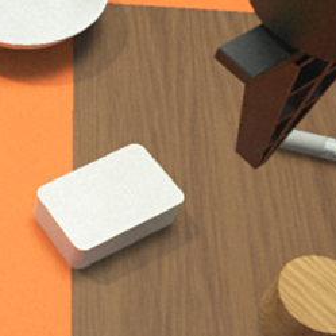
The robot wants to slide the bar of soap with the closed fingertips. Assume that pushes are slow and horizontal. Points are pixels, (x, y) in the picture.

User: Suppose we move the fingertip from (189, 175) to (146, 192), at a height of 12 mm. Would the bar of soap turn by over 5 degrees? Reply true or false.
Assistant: false
